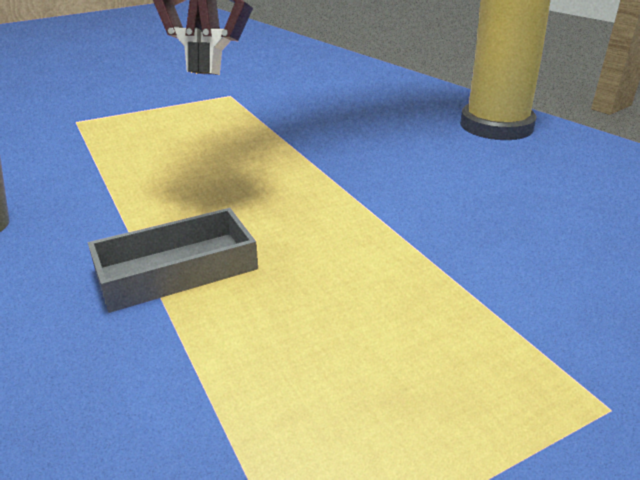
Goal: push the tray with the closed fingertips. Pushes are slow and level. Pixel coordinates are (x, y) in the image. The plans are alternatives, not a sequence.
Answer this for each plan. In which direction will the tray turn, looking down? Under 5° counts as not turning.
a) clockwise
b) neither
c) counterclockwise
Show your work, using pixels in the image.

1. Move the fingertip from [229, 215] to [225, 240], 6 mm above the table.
Center of mass: [175, 259]
Looking along the push, its line passes 37 mm left of the center of mass.
Pushing on the left turns it clockwise.
Answer: a

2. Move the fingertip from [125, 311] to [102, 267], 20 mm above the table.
Center of mass: [175, 259]
Looking along the push, its line passes 54 mm left of the center of mass.
Pushing on the left turns it clockwise.
Answer: a
